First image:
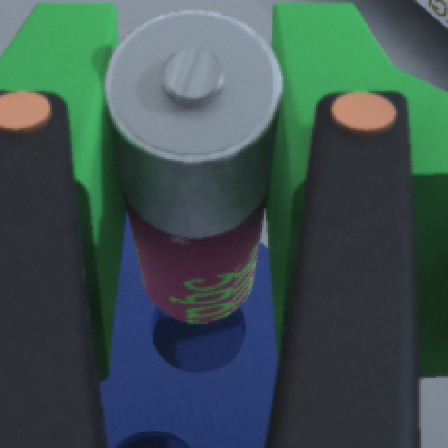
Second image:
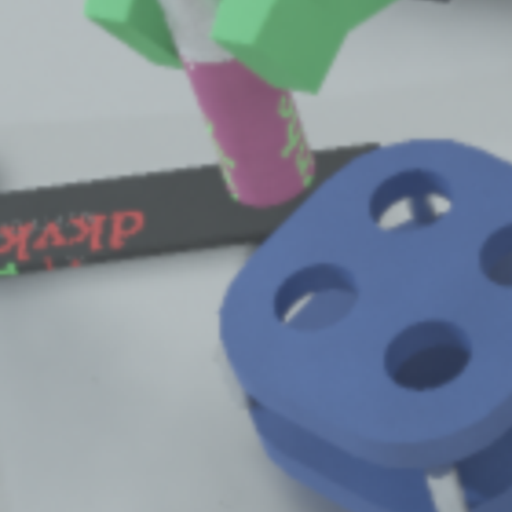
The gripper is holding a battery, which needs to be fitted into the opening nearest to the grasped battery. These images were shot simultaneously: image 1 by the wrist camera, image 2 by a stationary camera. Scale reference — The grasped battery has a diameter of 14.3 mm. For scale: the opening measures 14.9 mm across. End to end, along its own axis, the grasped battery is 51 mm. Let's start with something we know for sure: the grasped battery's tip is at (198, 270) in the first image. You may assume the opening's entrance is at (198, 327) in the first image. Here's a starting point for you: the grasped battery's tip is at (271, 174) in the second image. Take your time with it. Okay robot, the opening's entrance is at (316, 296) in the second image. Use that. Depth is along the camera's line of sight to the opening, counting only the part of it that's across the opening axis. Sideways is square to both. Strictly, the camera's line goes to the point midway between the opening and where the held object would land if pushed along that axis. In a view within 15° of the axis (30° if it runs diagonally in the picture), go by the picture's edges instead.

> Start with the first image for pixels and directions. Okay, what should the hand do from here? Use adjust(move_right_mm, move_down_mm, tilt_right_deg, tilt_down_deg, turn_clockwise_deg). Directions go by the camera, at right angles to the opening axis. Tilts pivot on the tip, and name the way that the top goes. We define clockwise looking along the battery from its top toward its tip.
adjust(-0.3, 0.1, 0, 0, 0)
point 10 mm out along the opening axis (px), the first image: (197, 312)
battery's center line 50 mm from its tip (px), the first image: (192, 81)
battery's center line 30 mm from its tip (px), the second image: (225, 43)
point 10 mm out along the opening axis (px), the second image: (302, 258)
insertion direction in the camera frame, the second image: [0.13, 0.73, 0.67]
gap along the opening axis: 31 mm
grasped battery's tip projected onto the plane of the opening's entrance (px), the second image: (314, 297)
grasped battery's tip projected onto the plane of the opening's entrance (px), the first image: (200, 327)
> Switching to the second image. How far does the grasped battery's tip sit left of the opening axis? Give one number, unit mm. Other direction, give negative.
0
